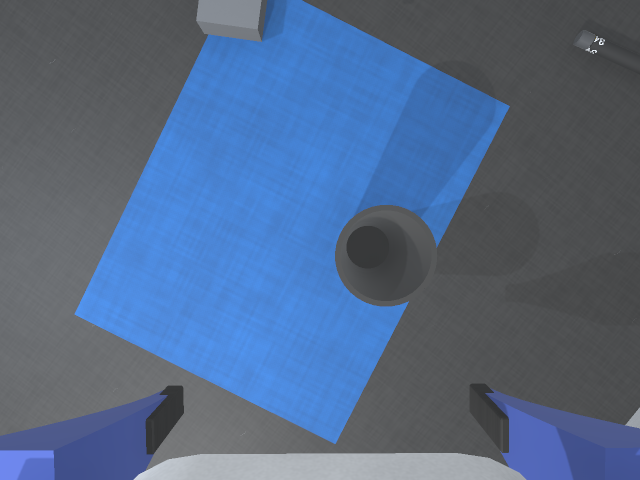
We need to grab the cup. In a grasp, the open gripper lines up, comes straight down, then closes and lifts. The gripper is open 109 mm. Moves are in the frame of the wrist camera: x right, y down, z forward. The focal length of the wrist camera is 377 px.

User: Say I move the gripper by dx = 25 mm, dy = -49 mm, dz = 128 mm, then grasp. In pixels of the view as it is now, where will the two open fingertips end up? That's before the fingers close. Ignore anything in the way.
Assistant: (282, 257) and (433, 256)

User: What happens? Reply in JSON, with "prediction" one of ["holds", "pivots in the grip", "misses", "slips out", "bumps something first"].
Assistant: {"prediction": "holds"}

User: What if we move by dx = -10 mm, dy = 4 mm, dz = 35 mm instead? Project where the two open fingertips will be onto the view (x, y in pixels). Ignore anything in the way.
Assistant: (189, 377) and (419, 375)

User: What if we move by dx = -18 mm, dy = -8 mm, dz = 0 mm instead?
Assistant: (136, 379) and (420, 377)
